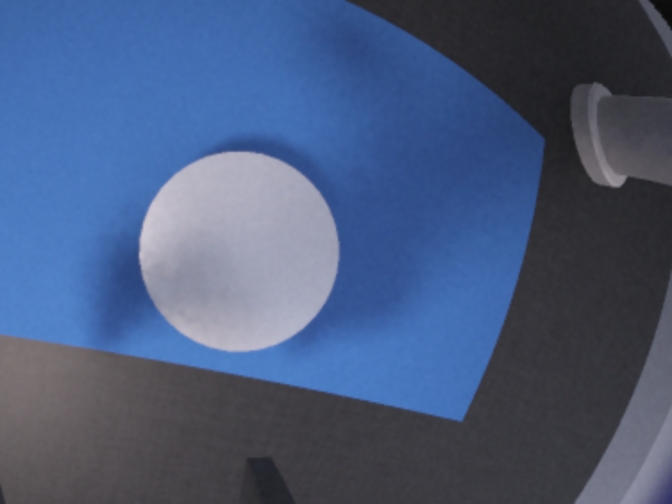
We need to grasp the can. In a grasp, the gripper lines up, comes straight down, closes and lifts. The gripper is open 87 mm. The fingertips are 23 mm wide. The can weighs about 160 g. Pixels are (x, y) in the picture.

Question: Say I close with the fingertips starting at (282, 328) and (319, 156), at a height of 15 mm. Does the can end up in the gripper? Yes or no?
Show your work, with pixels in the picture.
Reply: Way in: a finger hits the can at (281, 341).
Answer: No
